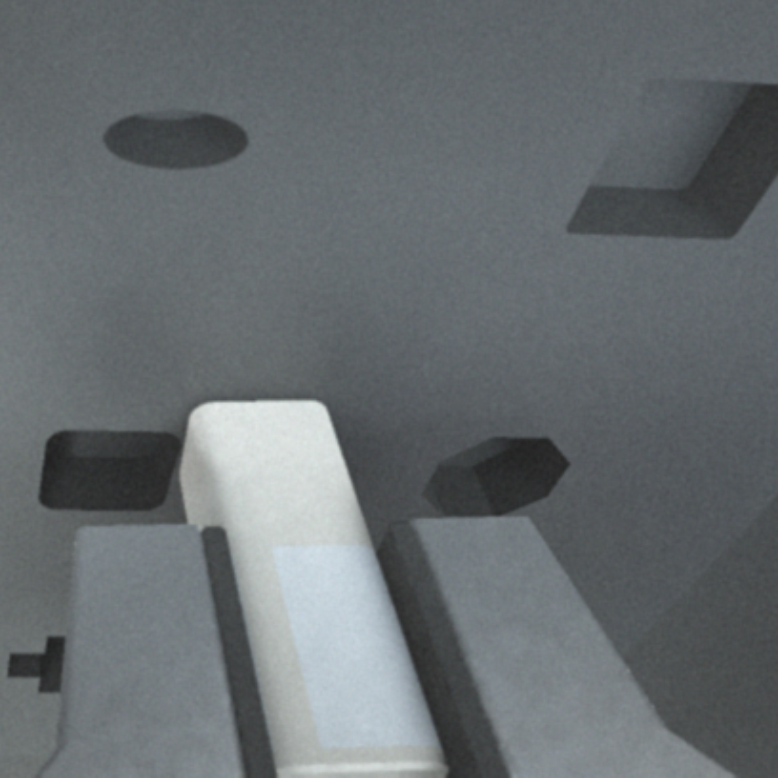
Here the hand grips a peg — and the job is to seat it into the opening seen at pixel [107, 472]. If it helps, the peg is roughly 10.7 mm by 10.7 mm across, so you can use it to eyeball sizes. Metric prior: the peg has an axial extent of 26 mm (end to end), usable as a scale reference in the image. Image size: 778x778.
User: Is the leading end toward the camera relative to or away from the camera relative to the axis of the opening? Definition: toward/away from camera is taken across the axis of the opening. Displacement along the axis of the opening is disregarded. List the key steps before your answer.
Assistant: Leading end at (250, 442), opening at (107, 472)
Gap along the axis ≈ 0.1 mm
Pushed straight in, it lands at (249, 440)
Its miss has a component of 10.1 px toward the camera
Scale that way ≈ 7.42 px/mm
Offset = 10.1 / 7.42 = 1.4 mm
So: Toward

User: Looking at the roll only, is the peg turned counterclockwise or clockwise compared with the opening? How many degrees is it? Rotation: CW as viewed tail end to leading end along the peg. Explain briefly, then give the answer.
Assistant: Across its leading end, its midline runs from (184, 443) to (316, 441)
Matched to the opening, that would run from (184, 440) to (315, 443)
So it's rolled about 4° counterclockwise
So: 4° counterclockwise

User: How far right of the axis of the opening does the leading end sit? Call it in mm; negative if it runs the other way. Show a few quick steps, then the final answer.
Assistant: Leading end at (250, 442), opening at (107, 472)
Gap along the axis ≈ 0.1 mm
Pushed straight in, it lands at (249, 440)
Its miss has a component of 145.5 px right
Scale that way ≈ 12.31 px/mm
Offset = 145.5 / 12.31 = 11.8 mm
So: 11.8

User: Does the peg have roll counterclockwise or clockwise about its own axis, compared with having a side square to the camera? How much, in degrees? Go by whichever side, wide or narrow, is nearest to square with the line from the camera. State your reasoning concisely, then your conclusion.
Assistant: Across its leading end, its midline runs from (184, 443) to (316, 441)
Square to the camera, that would run from (184, 455) to (317, 428)
So it's rolled about 17° clockwise
So: 17° clockwise
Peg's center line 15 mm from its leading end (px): (295, 622)
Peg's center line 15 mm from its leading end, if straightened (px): (295, 622)
